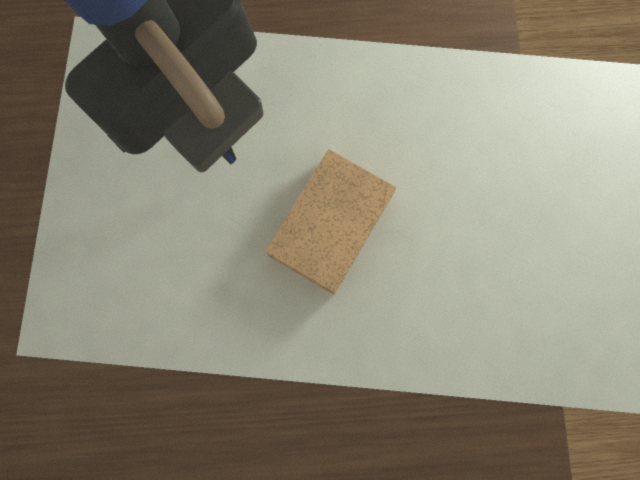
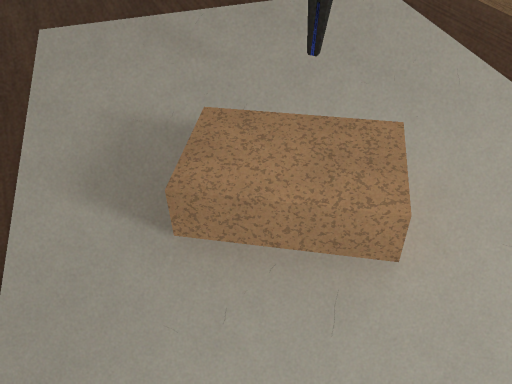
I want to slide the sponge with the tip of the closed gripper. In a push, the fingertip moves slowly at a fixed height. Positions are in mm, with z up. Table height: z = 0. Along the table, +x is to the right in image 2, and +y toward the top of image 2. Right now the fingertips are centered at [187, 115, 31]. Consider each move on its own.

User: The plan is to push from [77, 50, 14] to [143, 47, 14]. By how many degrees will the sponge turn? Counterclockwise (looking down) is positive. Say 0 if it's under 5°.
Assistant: -15

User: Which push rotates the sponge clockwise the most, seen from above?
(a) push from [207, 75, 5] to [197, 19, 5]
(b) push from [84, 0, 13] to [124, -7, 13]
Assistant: (a)

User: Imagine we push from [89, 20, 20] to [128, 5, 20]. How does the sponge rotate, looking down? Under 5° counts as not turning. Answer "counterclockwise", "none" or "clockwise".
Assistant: counterclockwise

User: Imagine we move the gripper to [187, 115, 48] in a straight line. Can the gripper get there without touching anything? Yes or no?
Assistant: Yes

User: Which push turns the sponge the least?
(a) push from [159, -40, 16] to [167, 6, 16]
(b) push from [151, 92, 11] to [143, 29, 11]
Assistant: (a)

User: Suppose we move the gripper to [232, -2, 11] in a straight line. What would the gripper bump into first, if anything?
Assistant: The sponge

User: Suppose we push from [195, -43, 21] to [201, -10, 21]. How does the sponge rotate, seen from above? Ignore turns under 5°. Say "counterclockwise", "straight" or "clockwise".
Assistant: counterclockwise

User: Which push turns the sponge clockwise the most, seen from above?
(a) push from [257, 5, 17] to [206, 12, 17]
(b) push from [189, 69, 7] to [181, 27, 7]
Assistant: (b)
